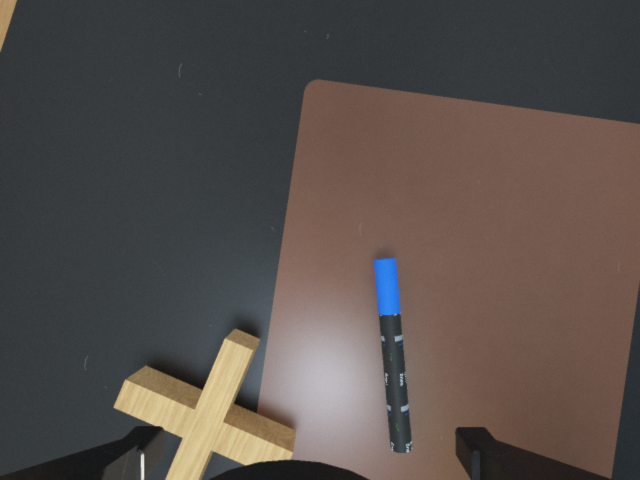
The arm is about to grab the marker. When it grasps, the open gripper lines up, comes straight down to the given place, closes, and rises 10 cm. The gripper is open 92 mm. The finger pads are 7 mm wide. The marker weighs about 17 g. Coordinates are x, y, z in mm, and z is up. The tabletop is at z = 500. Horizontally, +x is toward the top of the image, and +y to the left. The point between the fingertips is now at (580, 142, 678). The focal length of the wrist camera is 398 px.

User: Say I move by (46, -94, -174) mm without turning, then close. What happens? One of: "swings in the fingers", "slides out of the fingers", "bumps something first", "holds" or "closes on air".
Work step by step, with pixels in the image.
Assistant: Open fingertips: (383, 265) and (507, 264)
Their height above the table: 4 mm
Way in: a finger hits the marker at (385, 261).
Answer: bumps something first
